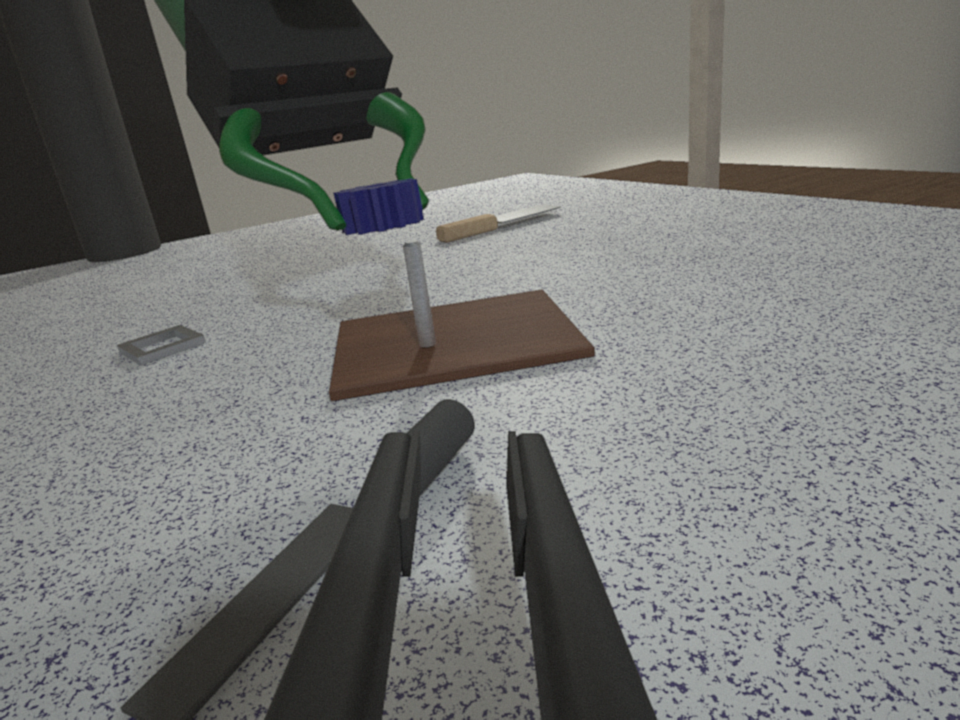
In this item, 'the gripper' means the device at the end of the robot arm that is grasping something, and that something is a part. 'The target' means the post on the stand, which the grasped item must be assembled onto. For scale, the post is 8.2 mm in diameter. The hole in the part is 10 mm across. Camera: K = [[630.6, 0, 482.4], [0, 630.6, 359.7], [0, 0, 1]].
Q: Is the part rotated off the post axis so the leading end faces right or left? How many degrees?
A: right, 1.6°

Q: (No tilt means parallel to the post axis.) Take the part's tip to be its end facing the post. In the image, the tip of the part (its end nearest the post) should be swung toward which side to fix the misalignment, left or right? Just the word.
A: left

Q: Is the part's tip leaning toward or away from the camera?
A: It's leaning toward the camera.

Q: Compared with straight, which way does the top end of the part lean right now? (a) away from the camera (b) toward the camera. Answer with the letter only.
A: a

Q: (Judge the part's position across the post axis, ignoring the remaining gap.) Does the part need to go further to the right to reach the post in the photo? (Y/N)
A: Y

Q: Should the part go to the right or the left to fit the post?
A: It should go to the right.

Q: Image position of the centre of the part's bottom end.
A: (383, 226)

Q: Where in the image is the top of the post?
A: (411, 241)

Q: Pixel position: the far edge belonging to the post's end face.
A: (410, 240)

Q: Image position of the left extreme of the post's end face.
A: (405, 242)

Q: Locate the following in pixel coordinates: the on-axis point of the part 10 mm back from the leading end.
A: (379, 203)

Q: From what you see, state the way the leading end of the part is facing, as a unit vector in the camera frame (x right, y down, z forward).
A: [0.15, 0.93, 0.34]

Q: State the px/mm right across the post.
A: 2.2

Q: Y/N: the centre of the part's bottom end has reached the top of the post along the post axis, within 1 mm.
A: no

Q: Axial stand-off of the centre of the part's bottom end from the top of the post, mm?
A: 8.2 mm

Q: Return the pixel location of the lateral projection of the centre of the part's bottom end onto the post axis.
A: (408, 223)

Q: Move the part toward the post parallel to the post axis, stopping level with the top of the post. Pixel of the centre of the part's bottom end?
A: (386, 244)
